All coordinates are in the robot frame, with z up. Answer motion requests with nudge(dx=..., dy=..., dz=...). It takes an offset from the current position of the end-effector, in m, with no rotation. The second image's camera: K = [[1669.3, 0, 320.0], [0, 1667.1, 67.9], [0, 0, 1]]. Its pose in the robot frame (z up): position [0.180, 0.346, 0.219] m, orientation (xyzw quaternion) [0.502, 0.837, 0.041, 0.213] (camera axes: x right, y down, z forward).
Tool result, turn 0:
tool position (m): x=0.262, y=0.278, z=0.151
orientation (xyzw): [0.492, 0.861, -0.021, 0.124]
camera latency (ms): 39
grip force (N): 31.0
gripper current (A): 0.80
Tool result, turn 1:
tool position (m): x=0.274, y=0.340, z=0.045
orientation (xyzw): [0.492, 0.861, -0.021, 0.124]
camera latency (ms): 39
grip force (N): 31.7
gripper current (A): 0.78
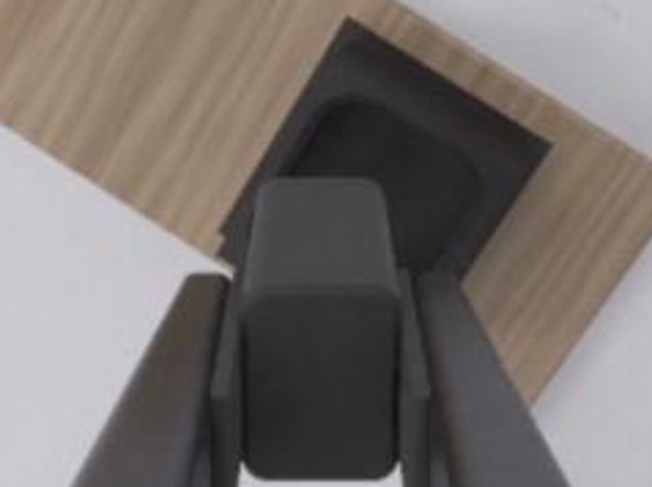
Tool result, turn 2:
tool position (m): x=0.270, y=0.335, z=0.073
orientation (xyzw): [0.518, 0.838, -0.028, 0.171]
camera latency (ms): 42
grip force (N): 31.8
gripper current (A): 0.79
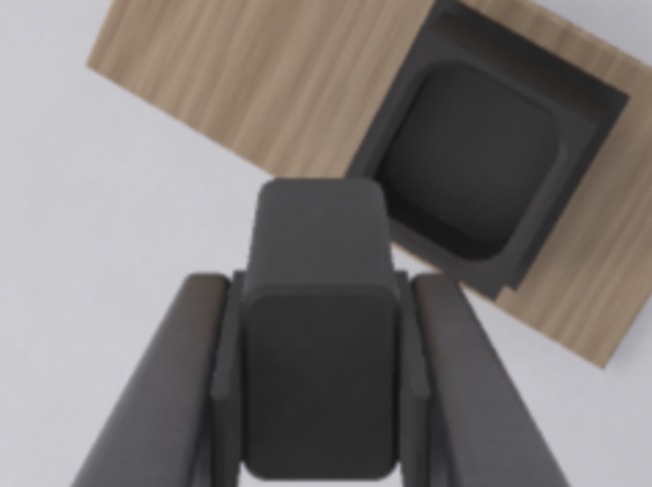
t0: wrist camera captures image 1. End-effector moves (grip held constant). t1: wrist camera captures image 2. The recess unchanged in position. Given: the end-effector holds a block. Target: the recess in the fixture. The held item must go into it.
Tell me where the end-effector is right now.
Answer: x=0.270, y=0.335, z=0.073
